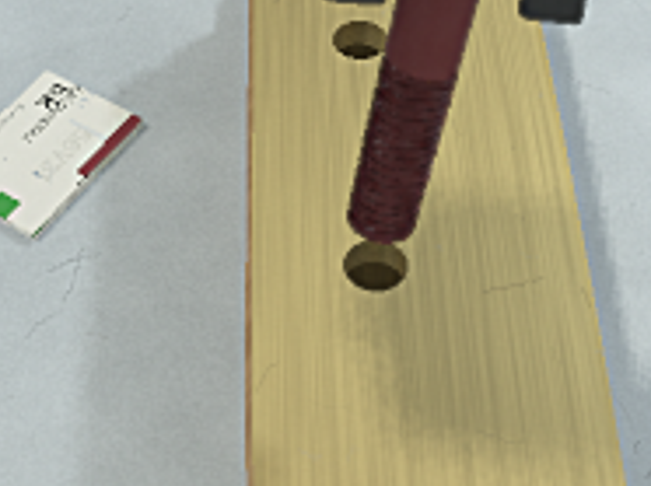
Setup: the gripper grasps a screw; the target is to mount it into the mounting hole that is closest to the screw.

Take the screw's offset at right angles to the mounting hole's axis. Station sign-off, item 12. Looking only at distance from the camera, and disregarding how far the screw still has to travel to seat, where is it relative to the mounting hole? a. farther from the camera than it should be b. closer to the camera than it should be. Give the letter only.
b
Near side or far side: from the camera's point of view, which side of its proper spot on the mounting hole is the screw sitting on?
Near side
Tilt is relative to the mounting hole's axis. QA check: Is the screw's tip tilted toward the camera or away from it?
The tip is tilted 10.3° toward the camera.
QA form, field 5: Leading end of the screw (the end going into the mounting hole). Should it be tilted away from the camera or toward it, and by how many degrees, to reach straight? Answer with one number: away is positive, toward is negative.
10.3°
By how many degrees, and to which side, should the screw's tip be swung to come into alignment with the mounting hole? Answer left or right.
7.8 degrees, right
